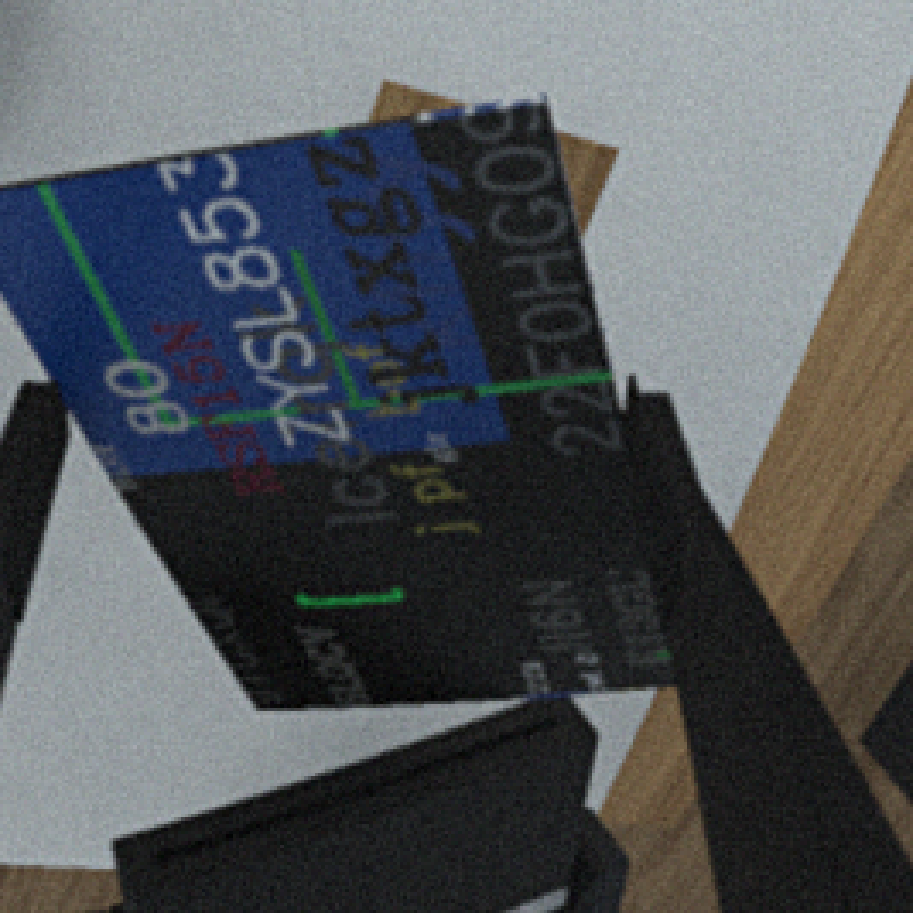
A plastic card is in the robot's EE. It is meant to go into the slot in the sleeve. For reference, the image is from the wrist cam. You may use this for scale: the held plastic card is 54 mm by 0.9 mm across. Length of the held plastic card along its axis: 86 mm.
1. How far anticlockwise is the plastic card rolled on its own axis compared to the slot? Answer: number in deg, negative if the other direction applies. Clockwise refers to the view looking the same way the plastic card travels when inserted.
-33

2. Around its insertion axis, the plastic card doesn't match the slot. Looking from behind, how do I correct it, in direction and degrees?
Counter-clockwise by 33°

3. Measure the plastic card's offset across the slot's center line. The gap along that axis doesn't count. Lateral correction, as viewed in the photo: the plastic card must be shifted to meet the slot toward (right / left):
Left

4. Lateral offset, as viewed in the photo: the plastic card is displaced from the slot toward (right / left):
Right

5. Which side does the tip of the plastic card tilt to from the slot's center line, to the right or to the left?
right

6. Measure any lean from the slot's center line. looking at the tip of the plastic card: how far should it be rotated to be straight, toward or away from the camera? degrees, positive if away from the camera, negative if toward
-10°

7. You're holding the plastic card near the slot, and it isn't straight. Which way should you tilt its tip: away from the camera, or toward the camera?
toward

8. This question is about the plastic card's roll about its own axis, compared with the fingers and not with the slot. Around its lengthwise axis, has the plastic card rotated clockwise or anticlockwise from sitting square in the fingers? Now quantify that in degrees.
7° clockwise

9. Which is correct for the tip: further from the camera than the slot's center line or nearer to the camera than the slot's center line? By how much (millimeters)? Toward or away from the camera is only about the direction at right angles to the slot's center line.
9.0 mm further

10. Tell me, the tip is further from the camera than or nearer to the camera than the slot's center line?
further

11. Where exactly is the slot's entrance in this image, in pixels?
(364, 790)

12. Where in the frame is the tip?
(462, 700)

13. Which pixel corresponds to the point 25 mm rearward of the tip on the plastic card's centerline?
(411, 585)

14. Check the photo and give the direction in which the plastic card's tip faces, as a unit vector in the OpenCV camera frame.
[0.26, 0.74, 0.61]

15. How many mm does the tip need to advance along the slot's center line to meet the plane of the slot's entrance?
7.9 mm

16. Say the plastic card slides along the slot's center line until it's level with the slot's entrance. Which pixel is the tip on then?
(458, 741)

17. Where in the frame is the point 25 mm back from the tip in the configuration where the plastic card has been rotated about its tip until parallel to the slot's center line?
(476, 554)
